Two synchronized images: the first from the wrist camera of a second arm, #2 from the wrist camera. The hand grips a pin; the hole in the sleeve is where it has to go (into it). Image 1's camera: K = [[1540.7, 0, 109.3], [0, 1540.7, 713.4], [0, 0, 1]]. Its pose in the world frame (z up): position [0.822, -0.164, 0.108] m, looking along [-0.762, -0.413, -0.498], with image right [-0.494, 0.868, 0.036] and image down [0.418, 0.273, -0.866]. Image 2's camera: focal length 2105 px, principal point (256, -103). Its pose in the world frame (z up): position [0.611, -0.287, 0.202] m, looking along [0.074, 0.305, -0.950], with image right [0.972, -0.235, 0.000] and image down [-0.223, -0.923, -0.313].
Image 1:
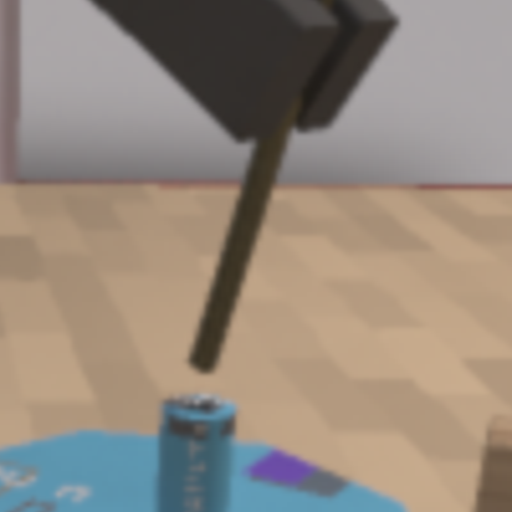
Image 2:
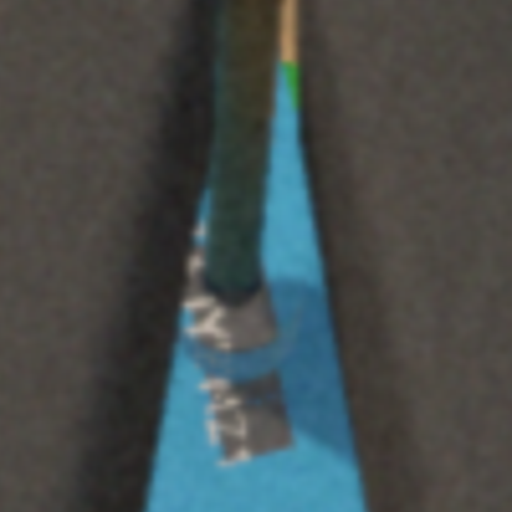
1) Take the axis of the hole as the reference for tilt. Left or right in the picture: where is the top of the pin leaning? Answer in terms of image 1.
Right
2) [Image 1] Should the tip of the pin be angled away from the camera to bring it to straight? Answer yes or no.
no
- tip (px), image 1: (201, 365)
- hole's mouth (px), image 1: (199, 406)
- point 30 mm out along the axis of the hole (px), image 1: (212, 206)
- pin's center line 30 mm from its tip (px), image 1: (259, 180)
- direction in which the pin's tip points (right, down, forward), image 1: [-0.23, 0.70, 0.67]
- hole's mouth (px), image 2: (233, 275)
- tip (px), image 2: (233, 263)
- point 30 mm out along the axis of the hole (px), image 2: (229, 211)
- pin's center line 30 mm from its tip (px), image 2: (246, 61)
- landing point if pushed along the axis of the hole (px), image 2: (233, 275)
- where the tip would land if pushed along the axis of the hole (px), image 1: (199, 406)
